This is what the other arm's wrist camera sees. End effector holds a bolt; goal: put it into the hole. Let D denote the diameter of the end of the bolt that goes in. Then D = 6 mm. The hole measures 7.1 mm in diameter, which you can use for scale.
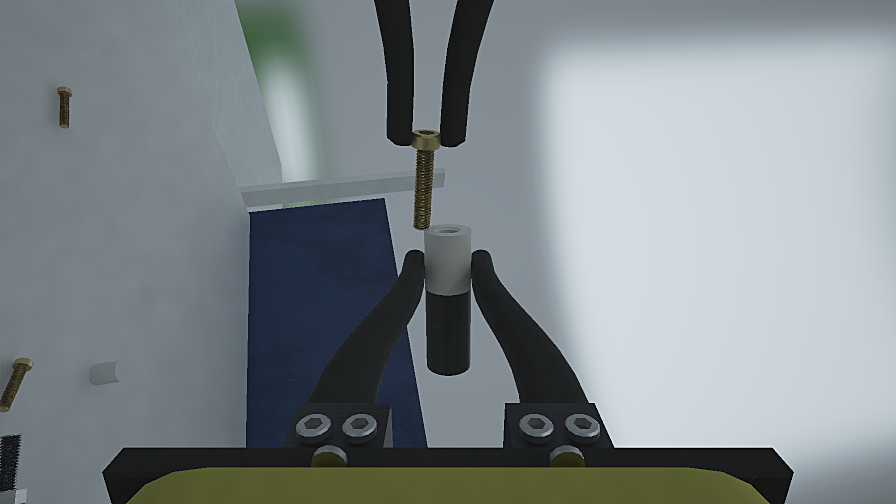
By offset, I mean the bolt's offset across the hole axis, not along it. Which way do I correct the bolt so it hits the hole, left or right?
right
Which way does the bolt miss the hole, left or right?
left
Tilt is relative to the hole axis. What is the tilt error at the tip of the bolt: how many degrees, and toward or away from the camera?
10.9° away from the camera
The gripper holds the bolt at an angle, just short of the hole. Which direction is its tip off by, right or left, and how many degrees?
Left, 4.3 degrees
